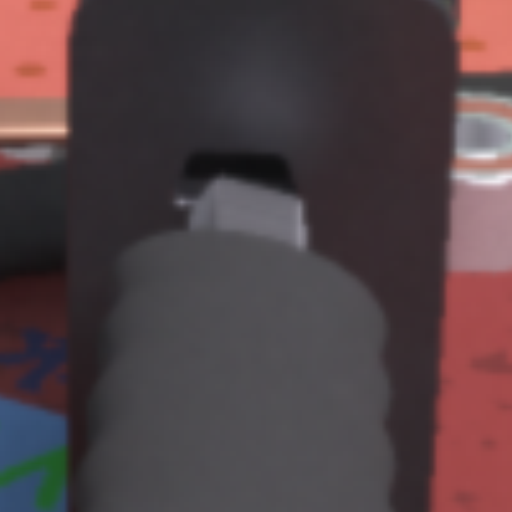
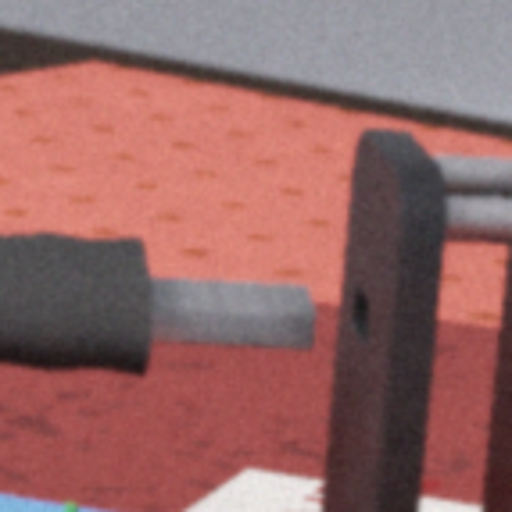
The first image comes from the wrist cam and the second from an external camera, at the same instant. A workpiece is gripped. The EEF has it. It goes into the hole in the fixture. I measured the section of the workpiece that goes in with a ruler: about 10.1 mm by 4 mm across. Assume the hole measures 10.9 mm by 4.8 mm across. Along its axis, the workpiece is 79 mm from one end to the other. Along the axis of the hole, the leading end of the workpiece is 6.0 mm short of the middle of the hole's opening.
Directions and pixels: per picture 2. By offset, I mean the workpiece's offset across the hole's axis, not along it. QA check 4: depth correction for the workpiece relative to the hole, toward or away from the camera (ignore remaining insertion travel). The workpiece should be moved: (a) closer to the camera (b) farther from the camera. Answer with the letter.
b

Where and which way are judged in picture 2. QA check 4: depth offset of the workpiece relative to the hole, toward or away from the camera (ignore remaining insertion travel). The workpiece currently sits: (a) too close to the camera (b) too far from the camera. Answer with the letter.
a

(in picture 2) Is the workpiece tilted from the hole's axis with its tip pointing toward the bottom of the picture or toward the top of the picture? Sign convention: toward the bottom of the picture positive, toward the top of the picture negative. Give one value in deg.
1

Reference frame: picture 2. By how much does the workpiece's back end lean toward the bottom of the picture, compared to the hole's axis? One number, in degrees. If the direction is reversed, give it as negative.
-1

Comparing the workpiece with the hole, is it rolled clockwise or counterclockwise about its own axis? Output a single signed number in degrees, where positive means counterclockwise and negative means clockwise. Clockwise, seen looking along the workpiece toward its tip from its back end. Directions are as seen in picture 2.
-15

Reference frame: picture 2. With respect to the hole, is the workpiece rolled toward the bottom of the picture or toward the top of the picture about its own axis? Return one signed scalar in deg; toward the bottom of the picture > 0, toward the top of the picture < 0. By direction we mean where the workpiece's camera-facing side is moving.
15

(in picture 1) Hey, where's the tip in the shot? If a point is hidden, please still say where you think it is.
(253, 206)

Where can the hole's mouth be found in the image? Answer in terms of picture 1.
(236, 179)

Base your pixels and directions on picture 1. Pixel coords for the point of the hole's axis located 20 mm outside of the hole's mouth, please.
(226, 285)

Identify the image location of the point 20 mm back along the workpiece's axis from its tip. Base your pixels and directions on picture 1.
(247, 316)

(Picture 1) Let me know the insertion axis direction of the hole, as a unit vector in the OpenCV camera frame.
[-0.04, -0.36, 0.93]

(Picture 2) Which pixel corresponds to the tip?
(310, 314)

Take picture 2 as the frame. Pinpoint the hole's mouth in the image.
(360, 315)

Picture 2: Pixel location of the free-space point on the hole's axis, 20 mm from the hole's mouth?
(181, 307)

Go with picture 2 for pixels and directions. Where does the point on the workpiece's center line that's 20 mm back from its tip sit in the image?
(130, 305)

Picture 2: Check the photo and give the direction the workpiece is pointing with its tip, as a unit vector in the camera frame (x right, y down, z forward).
[0.99, 0.04, 0.11]

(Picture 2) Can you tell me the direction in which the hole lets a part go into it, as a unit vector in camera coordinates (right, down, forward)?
[0.99, 0.03, 0.10]

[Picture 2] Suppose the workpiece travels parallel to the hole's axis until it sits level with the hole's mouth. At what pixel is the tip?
(363, 316)

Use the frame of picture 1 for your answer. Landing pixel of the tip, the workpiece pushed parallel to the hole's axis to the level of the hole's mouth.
(255, 177)
